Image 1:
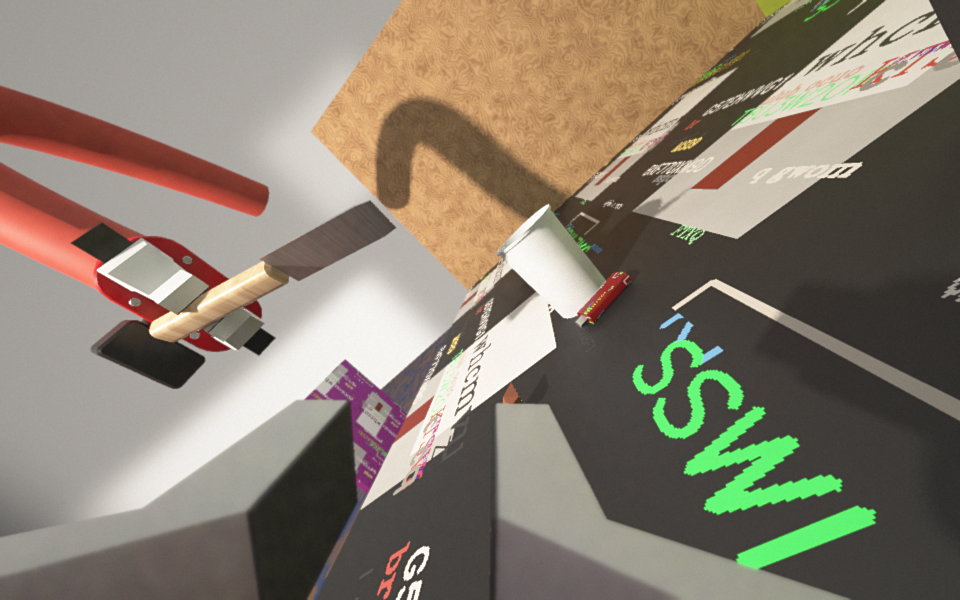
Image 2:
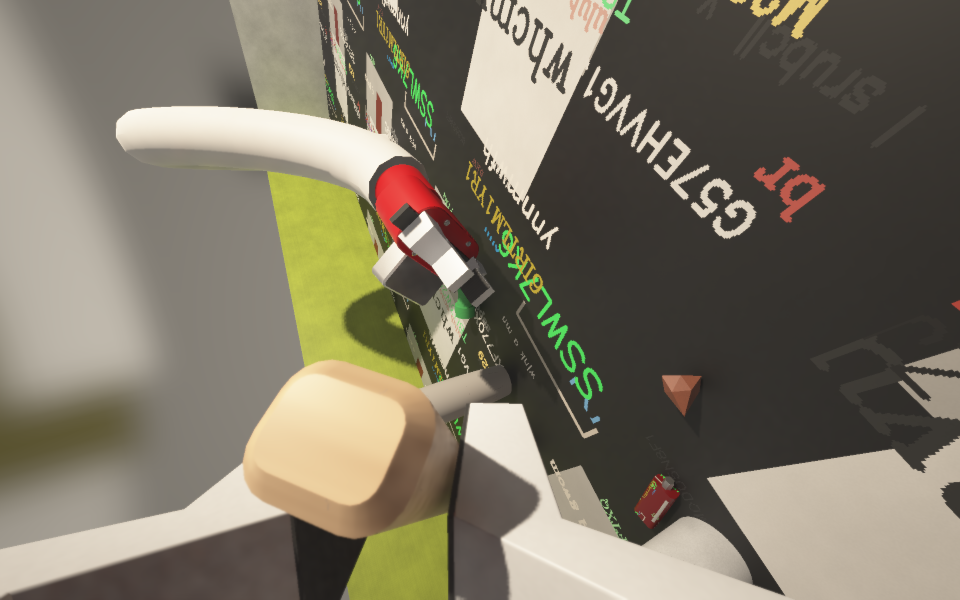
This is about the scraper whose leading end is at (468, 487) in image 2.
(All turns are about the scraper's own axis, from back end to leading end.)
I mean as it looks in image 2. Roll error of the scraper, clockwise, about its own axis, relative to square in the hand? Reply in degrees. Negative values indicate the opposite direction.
17
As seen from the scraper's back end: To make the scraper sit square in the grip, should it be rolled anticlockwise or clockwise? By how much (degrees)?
17° anticlockwise
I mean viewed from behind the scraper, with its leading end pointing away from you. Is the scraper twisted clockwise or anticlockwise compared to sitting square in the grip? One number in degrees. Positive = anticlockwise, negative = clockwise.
-17
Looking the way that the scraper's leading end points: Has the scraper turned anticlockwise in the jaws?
No
